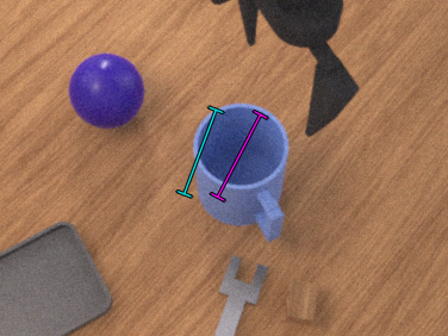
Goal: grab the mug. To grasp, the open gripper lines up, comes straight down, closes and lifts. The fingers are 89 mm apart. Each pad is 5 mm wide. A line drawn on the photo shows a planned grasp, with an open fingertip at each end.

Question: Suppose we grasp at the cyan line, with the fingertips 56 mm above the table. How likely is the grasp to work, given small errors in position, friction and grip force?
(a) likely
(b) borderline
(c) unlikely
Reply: c
